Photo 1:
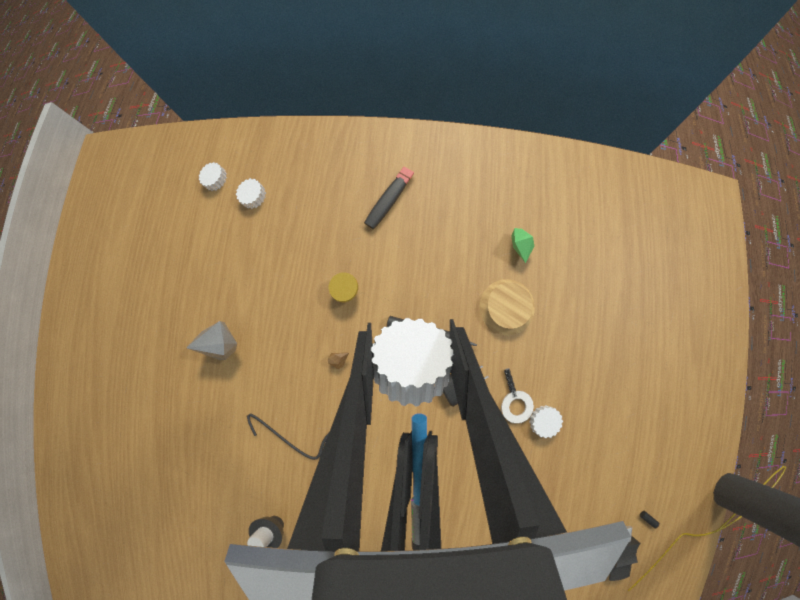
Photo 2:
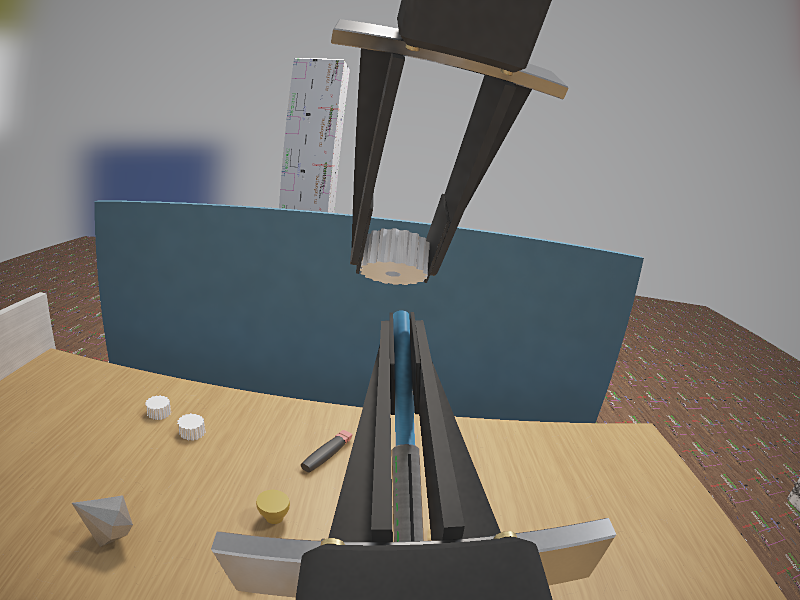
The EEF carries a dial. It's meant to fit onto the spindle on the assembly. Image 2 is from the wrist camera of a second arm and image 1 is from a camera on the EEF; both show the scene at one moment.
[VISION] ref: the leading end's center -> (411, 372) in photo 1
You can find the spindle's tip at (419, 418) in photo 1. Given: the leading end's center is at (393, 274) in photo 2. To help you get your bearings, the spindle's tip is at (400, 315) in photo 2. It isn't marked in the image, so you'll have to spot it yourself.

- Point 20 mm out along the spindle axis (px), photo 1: (418, 384)
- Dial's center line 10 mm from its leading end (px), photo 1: (412, 360)
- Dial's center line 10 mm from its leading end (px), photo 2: (395, 255)
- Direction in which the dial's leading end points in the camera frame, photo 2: [-0.10, 0.96, -0.27]
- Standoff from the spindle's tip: 27 mm
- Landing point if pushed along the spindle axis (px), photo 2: (393, 315)
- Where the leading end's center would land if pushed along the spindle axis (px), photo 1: (412, 417)
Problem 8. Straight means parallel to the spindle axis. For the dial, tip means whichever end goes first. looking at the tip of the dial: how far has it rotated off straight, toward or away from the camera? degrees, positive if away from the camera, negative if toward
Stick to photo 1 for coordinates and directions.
+26°
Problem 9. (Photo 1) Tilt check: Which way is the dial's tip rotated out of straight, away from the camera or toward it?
The tip is rotated 26° away from the camera.
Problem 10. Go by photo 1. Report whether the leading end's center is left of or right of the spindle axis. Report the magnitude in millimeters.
3 mm left
